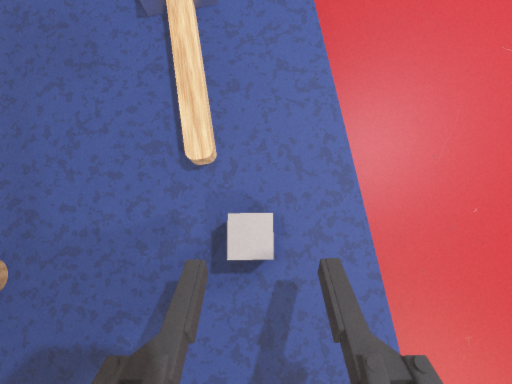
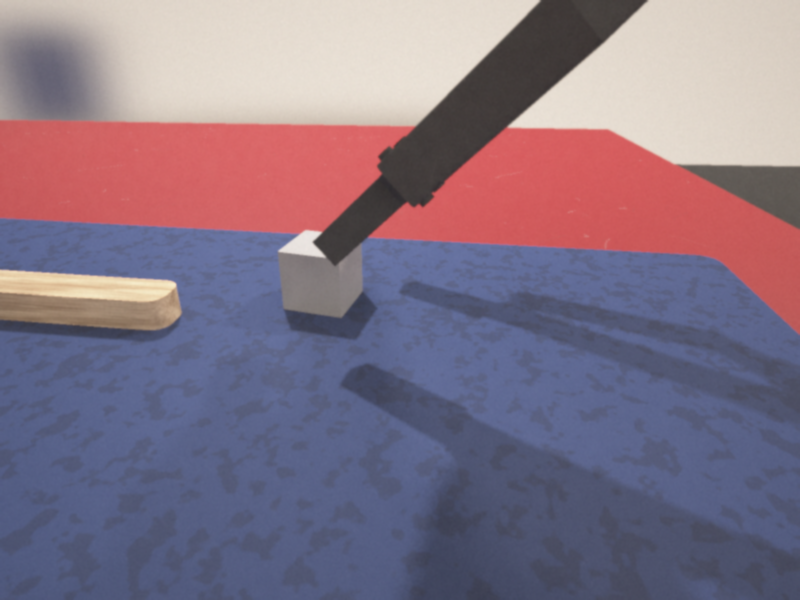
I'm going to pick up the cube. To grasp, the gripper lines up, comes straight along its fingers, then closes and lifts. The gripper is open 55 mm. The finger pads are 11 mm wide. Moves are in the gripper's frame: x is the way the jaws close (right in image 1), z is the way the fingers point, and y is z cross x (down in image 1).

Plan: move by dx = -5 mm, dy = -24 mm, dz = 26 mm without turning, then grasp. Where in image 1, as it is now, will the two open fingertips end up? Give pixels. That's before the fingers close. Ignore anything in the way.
(200, 196) and (305, 194)

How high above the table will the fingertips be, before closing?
33 mm

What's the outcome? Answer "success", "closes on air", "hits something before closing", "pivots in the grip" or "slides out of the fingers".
closes on air

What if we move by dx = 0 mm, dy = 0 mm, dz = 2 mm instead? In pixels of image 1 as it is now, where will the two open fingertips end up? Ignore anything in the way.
(207, 263) and (317, 262)

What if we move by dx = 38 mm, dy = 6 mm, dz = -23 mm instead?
(288, 320) and (418, 319)

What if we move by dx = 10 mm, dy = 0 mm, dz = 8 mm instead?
(228, 254) and (335, 253)

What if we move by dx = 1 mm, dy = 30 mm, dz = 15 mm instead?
(220, 276) and (309, 275)
